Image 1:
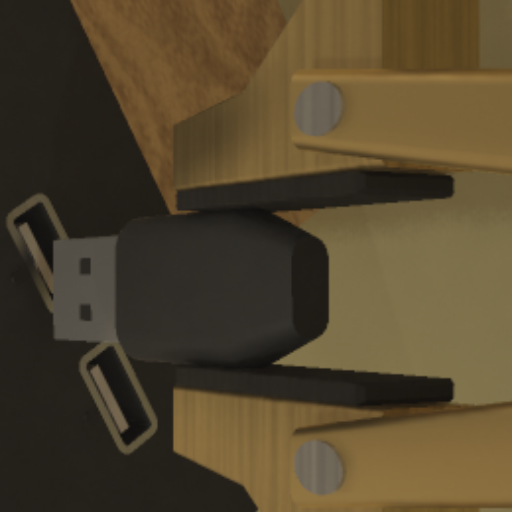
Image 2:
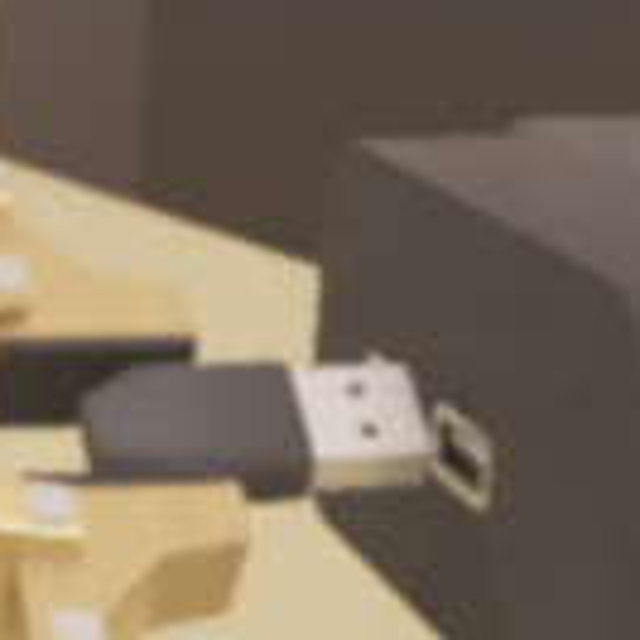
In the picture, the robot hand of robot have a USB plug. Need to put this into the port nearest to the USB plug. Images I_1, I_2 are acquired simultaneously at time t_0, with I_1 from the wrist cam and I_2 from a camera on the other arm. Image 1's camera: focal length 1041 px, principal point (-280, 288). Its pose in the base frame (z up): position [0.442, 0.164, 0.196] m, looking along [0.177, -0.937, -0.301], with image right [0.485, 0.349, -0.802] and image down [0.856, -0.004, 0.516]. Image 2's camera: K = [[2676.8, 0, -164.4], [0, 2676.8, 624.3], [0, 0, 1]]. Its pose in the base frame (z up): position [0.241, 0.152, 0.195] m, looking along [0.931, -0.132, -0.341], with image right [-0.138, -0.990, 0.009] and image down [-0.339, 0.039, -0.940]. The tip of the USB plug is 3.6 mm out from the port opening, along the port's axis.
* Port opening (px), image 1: (48, 254)
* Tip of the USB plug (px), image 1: (66, 289)
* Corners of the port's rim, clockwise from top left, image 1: (11, 220), (41, 200), (84, 286), (55, 307)
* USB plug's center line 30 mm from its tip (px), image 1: (285, 287)
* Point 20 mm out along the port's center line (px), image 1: (169, 247)
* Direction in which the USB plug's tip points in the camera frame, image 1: [-0.38, 0.01, 0.92]
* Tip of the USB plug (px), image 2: (413, 422)
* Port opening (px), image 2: (460, 455)
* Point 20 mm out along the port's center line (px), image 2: (261, 462)
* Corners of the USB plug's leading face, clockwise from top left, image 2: (403, 363), (434, 452), (424, 483), (394, 394)
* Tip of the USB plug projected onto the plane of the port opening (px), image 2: (449, 421)
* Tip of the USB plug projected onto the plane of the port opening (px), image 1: (47, 289)
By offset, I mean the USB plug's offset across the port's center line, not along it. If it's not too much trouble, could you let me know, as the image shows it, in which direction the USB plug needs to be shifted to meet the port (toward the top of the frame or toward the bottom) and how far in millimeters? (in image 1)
Toward the top of the frame, 4.4 mm
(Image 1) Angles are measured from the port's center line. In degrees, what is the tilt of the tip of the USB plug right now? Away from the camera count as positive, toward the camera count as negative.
-2°
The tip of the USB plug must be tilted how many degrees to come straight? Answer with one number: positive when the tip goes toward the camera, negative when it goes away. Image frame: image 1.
-2°
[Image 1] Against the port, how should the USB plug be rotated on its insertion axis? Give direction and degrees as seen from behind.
Anticlockwise 31°
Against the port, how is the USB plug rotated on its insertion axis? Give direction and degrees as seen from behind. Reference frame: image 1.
Clockwise 31°
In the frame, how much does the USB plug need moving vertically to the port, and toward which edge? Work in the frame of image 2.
3.4 mm, toward the bottom edge
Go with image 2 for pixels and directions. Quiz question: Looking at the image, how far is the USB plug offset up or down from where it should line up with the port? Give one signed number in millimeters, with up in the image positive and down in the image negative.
+3.4 mm
